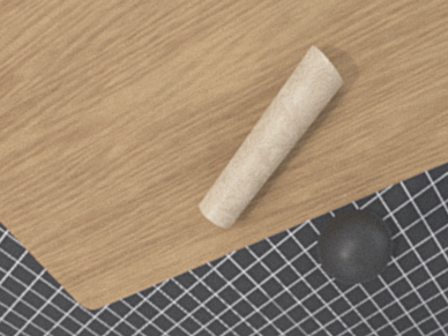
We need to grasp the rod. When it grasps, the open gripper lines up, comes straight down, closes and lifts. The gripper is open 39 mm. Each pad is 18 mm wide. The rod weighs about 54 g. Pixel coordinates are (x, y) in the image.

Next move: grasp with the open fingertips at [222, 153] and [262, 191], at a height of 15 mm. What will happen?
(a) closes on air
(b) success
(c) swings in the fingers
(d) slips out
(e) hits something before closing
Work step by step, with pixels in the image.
Way in: clear.
The fingers overlap it by 14 mm from their tips.
Width at the pads: 28 mm
Once gripped, the pads press on it about 5° from head-on.
Weight: about 54 g
Center of mass: [265, 149], 25 mm horizontally from the middle of where it's gripped
The pads can hold that.
Answer: b
